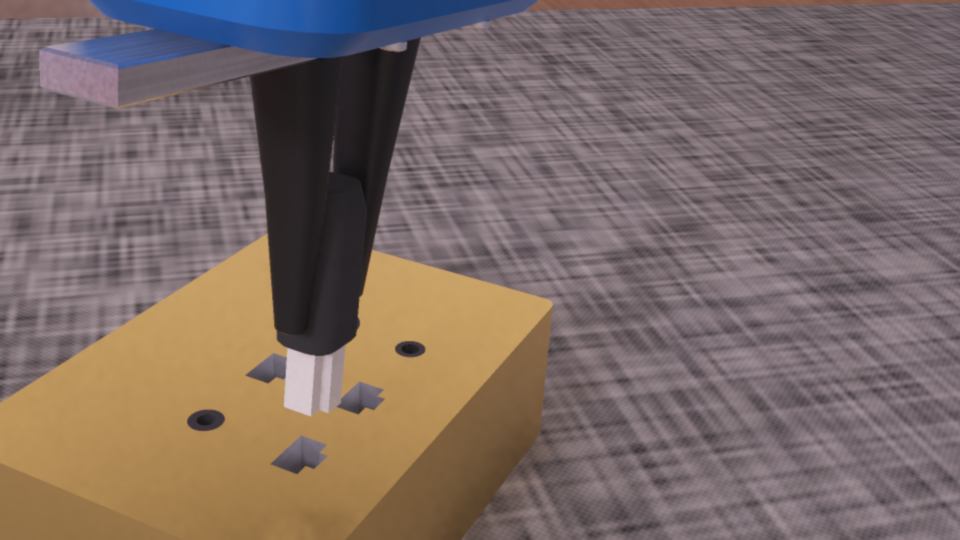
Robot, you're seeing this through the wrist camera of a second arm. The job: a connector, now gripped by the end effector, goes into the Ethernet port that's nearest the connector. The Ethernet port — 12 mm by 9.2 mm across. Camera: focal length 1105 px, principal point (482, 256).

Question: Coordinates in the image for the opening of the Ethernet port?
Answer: (299, 454)
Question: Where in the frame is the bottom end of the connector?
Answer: (312, 401)
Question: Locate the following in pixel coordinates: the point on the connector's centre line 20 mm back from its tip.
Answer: (318, 316)
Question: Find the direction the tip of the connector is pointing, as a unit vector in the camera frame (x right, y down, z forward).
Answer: [-0.12, 0.92, 0.36]
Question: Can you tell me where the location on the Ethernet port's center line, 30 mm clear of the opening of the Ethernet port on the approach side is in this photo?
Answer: (296, 338)
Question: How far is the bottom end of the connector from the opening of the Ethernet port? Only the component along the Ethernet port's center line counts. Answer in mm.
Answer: 15.9 mm
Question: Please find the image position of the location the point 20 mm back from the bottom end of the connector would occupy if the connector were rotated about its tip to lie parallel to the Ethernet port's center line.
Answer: (311, 320)
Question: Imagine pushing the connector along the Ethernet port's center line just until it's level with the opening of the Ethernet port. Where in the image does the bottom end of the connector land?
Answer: (313, 461)
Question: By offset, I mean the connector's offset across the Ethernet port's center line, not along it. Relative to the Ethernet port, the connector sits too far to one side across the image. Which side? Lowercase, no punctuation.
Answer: right
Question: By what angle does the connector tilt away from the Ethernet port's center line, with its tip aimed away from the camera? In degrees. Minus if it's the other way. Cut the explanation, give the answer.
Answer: -5
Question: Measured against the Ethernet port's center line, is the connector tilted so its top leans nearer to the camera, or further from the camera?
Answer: Further
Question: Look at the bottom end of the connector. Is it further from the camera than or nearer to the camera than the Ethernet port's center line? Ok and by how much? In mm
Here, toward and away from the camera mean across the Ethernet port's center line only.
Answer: 2.6 mm nearer
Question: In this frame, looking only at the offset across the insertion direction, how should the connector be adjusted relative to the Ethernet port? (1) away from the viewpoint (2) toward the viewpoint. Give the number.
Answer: 1
